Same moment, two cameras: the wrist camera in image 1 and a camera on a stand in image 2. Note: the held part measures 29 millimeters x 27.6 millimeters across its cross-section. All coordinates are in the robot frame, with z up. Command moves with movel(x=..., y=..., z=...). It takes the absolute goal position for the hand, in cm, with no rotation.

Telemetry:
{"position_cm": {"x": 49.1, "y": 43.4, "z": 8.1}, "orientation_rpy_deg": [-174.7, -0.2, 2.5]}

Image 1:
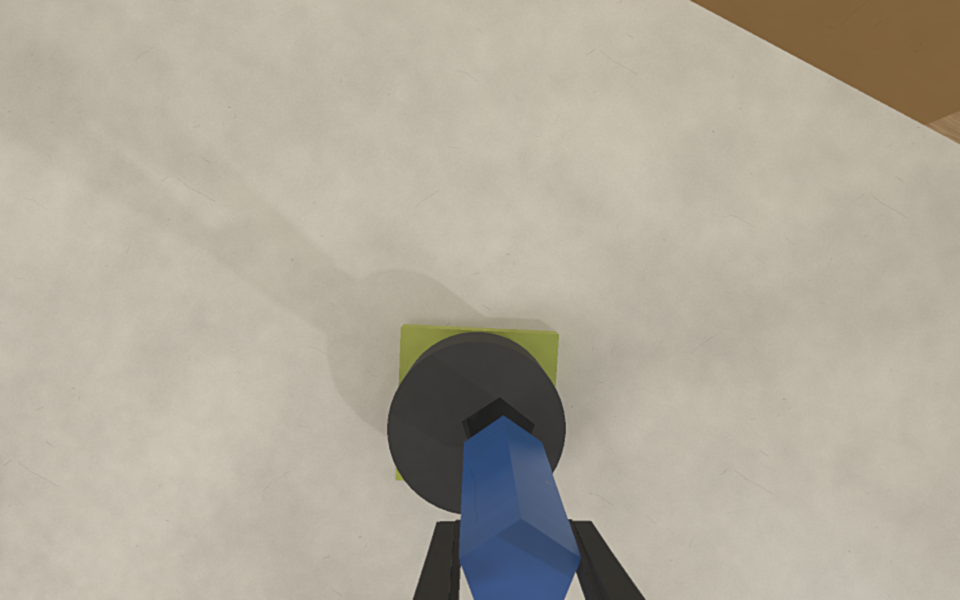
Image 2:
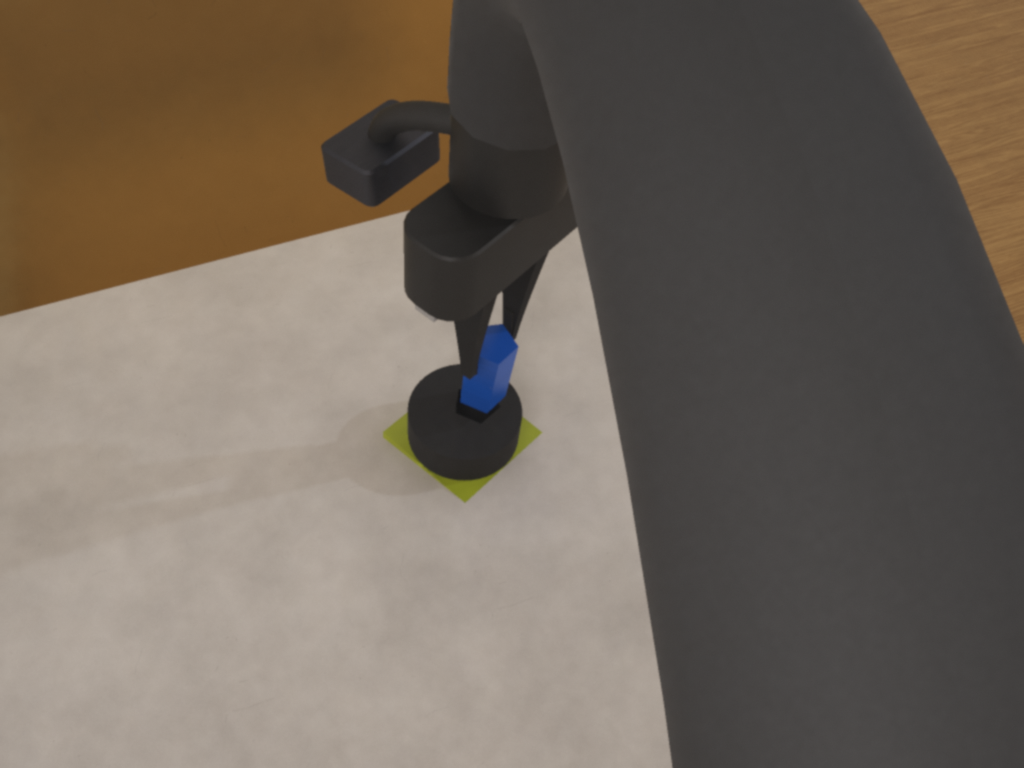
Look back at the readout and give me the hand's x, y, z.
{"x": 49.1, "y": 43.4, "z": 8.1}
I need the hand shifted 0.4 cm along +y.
movel(x=49.1, y=43.8, z=8.1)
